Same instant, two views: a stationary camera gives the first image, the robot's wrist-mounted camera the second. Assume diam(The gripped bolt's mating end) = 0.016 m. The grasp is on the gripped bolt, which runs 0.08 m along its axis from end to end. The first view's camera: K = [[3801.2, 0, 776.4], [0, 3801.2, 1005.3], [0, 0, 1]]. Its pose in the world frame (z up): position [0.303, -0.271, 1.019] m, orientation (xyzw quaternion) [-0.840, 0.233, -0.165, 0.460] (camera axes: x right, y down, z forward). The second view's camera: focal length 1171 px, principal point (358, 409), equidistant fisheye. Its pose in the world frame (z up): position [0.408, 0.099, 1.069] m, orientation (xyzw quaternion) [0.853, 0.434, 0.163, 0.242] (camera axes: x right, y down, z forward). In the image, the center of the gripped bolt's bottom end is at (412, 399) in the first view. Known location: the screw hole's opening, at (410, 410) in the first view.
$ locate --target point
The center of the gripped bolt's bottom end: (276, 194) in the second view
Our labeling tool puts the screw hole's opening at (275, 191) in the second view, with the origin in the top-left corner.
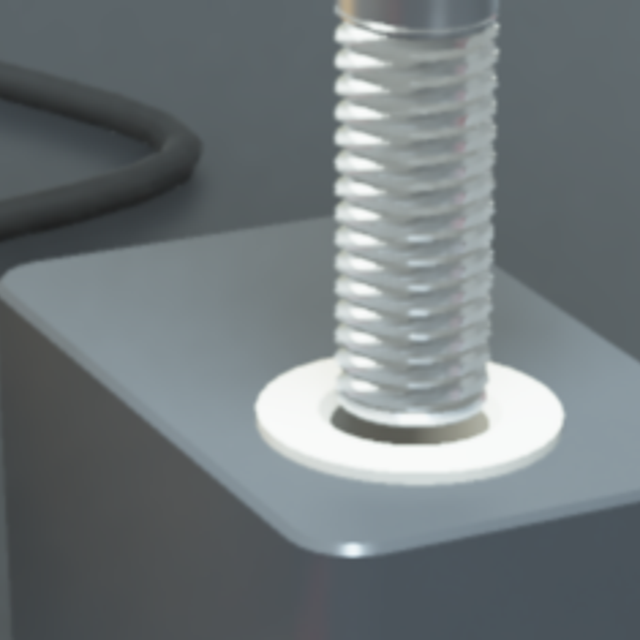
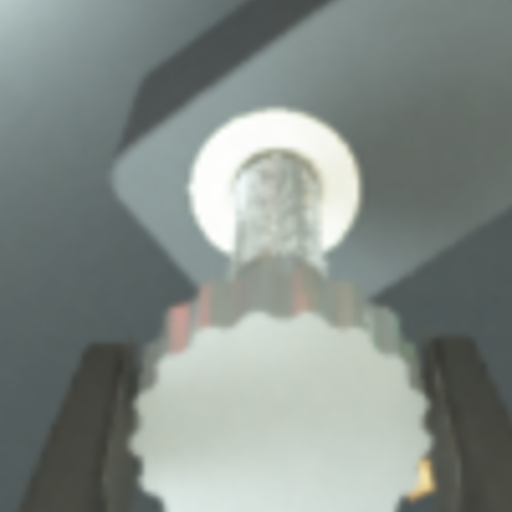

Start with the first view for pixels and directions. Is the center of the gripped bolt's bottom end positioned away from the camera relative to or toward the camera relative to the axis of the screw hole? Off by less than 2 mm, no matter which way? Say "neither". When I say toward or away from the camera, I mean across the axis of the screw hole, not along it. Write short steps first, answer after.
The first view: tip at (412, 399), screw hole at (410, 410)
The second view: tip at (276, 194), screw hole at (275, 191)
Let g be the gap along the axis, d the offset away from the first view's camera, and s the offset to the right in the first view
s ≈ 0.2 mm
In the first view it looks 1.1 mm out along the axis: 0.92 g + 0.39 d = 1.1
In the second view it looks 0.1 mm across the axis (right is positive): 0.99 d + 0.13 s = 0.1
Solving: g = 1.2 mm, d = 0.1 mm
=> neither
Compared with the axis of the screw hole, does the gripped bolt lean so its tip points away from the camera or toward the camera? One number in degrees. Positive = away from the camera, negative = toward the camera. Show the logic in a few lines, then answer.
If it were straight, the gripped bolt would be seen about 67° from end-on
It's seen about 67° from end-on
Its tail end leans 67 - 67 = 0°
=> 0
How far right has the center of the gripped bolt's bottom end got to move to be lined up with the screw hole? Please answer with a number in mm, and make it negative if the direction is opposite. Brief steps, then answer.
Tip at (412, 399), screw hole at (410, 410)
Gap along the axis ≈ 1.2 mm
Pushed straight in, it lands at (412, 409)
Its miss has a component of 1.8 px right
Scale that way ≈ 9.85 px/mm
Offset = 1.8 / 9.85 = 0.2 mm
=> -0.2
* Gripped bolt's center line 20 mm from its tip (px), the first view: (414, 210)
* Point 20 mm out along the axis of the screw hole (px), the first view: (412, 222)
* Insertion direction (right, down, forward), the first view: [-0.06, 0.85, 0.52]
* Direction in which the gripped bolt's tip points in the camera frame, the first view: [-0.06, 0.85, 0.52]
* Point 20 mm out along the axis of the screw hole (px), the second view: (276, 236)
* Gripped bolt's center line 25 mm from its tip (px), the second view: (277, 252)
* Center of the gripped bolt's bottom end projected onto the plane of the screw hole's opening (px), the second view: (276, 192)
